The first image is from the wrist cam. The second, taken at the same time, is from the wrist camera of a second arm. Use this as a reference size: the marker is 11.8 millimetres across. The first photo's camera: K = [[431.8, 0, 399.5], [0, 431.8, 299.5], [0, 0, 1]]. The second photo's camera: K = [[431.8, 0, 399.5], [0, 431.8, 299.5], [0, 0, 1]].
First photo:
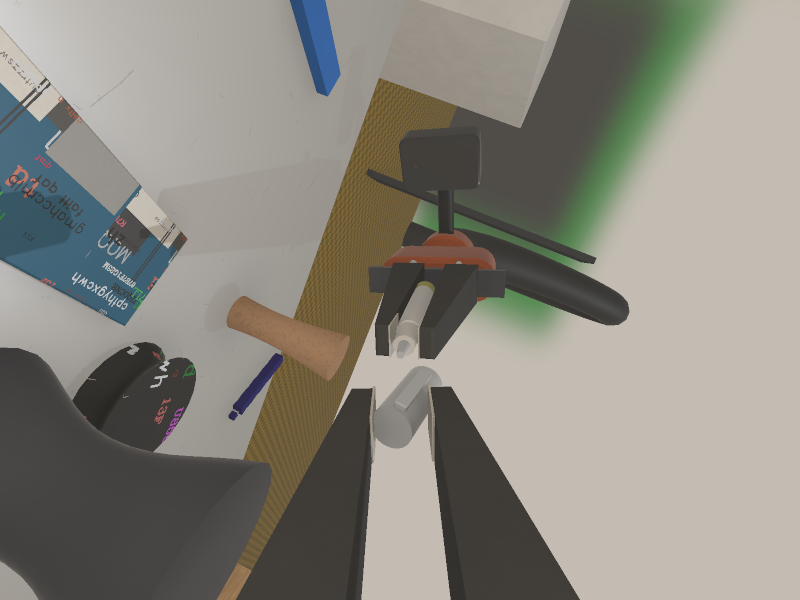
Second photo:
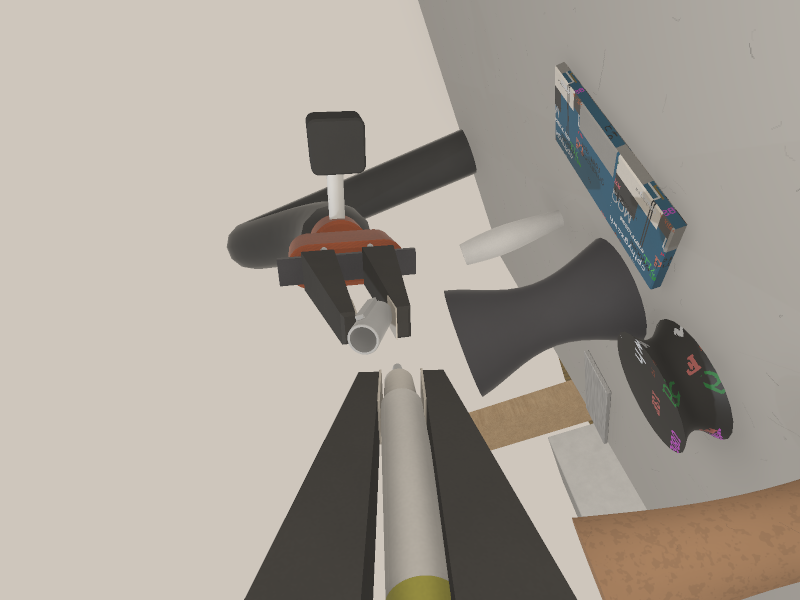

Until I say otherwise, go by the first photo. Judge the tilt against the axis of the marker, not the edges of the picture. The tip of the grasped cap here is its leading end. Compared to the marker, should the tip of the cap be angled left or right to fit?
Left.
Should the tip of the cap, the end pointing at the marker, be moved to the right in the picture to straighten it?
No
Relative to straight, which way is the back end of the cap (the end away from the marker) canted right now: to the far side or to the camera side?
Far side
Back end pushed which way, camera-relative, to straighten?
Toward the camera.
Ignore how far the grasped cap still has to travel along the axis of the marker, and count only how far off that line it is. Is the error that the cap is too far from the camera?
No
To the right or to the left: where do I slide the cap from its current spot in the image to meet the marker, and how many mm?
To the left, 13.2 mm
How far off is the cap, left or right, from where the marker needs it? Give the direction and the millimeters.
13.2 mm right
